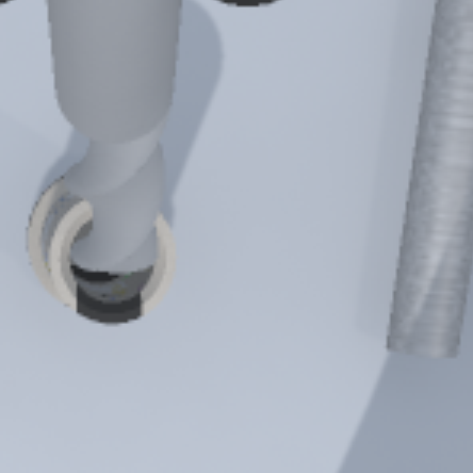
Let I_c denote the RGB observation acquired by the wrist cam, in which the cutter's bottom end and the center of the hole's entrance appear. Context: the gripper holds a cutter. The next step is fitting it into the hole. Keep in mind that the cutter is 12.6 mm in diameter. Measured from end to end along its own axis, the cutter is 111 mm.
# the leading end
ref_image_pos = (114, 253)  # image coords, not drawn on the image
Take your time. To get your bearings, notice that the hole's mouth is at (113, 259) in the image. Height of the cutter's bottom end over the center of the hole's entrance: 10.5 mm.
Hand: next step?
Tilt the cutter's rear end 5 degrees to the right and 21 degrees toward the bottom of the picture, pivoting on its leading end. Shift the cutter 1 mm to the right and 2 mm toward the bottom of the picture. Then guide it straight in.
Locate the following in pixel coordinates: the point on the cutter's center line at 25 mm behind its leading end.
(114, 197)
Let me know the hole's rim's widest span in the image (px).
90
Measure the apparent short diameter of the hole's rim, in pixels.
86
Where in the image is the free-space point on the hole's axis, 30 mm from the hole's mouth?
(133, 281)
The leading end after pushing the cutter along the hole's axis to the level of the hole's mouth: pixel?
(108, 246)
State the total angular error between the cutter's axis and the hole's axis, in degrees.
22
